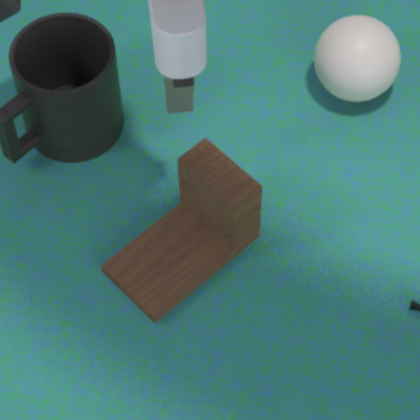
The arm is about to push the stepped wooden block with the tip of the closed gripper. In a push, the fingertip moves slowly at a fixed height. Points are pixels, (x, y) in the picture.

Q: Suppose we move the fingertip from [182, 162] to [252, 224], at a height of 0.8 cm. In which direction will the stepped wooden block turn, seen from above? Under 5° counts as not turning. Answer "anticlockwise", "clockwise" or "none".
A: clockwise
